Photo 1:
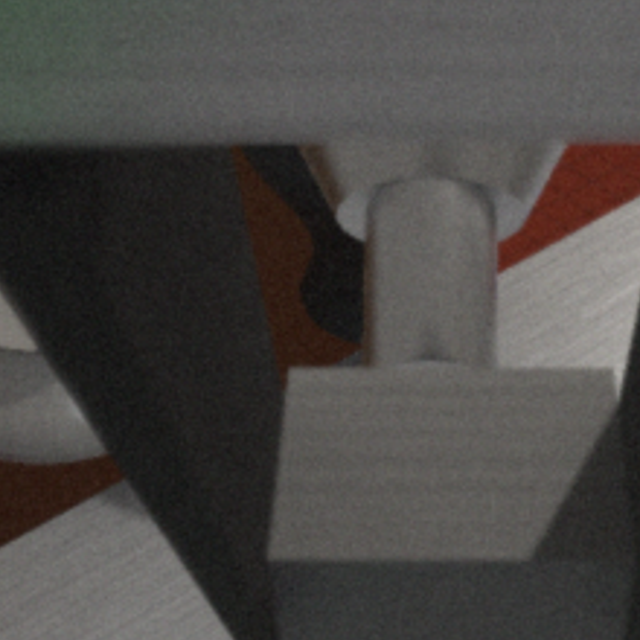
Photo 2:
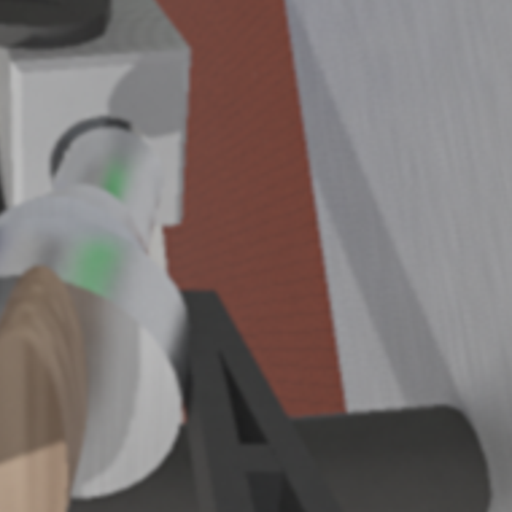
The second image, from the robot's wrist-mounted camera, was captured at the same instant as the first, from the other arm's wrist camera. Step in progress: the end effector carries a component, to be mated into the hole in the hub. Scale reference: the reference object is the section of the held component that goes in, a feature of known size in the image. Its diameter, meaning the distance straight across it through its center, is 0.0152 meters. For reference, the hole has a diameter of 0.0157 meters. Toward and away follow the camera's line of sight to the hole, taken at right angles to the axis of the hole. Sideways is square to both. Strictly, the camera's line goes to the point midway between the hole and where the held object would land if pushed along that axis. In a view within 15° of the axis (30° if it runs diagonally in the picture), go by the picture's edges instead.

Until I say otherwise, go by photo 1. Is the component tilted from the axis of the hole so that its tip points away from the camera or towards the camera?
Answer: Away

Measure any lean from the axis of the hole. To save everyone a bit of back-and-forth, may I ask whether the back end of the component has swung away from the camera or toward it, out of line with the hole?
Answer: Toward

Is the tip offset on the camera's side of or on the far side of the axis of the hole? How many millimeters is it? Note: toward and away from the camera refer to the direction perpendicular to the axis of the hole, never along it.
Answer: Camera's side, 0.3 mm
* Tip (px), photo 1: (430, 391)
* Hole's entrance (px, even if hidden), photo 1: (469, 459)
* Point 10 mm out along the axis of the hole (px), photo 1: (468, 396)
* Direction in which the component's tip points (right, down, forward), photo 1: [0.00, 0.95, -0.32]
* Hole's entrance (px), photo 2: (100, 161)
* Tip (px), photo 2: (113, 171)
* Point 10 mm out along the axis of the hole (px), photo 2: (114, 194)
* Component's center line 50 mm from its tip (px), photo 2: (35, 411)
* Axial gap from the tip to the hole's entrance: 10.4 mm
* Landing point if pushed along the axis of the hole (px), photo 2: (98, 138)
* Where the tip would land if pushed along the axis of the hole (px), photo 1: (429, 457)
